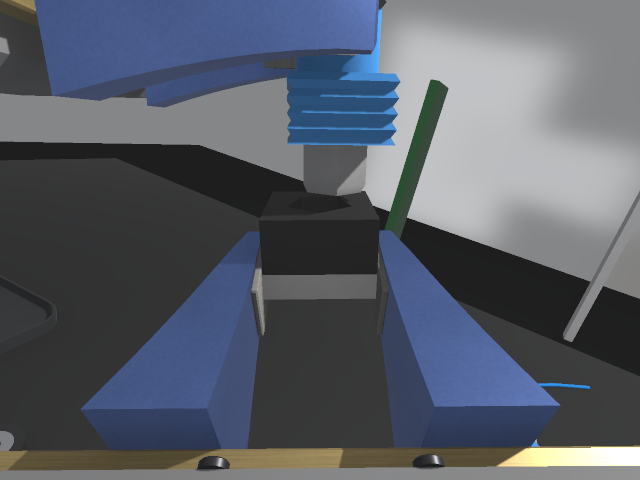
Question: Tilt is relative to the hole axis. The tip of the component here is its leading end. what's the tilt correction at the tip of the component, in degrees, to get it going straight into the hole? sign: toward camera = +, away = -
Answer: -3°

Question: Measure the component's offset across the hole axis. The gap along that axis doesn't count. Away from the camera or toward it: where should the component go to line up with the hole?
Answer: Toward it

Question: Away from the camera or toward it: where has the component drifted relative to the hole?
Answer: Away from it

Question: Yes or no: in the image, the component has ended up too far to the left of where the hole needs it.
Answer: No

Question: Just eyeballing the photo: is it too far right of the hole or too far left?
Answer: It's too far right.

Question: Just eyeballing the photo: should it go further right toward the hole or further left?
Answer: It should go further left.
